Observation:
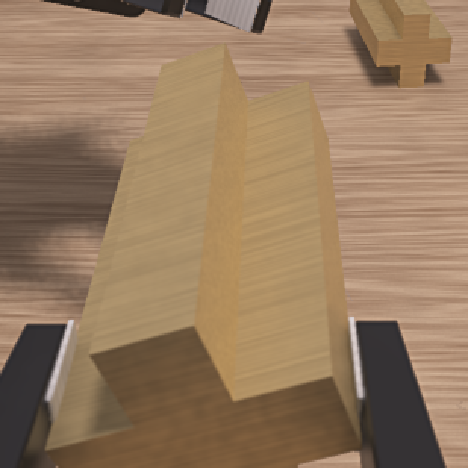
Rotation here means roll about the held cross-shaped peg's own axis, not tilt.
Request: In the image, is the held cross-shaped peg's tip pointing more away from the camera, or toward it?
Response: away
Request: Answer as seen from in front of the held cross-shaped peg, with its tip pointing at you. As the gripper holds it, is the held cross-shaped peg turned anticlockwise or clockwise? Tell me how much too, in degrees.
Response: 19° clockwise
